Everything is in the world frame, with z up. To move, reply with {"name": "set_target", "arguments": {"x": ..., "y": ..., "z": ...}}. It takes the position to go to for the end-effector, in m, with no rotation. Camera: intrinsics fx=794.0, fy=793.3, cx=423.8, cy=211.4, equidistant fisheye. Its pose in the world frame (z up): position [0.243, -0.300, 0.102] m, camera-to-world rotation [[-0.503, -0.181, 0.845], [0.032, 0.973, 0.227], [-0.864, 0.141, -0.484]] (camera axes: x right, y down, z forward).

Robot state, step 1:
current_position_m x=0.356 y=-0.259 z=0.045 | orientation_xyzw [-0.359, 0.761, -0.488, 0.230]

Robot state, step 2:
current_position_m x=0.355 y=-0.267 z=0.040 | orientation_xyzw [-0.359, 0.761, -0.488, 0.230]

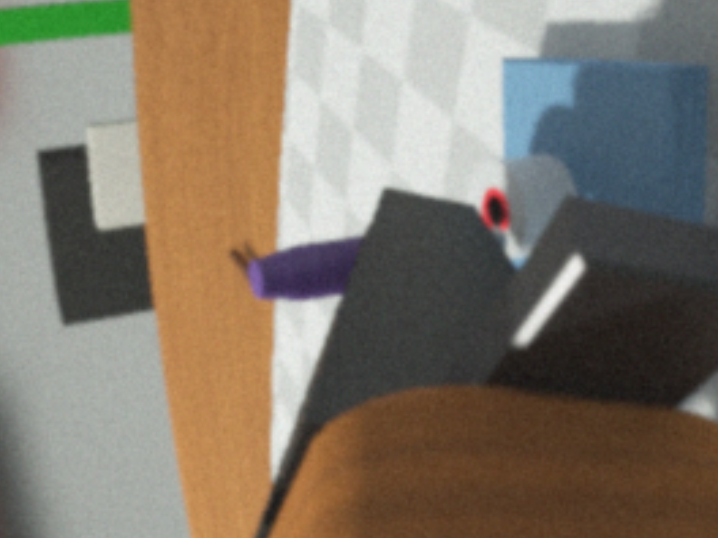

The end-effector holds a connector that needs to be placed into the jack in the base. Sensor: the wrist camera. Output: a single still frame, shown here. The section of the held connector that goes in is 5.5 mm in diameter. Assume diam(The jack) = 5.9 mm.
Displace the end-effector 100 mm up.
{"name": "set_target", "arguments": {"x": 0.355, "y": -0.267, "z": 0.140}}
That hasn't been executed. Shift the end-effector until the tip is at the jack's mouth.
{"name": "set_target", "arguments": {"x": 0.360, "y": -0.271, "z": 0.038}}
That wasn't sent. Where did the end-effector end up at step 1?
x=0.356 y=-0.259 z=0.045
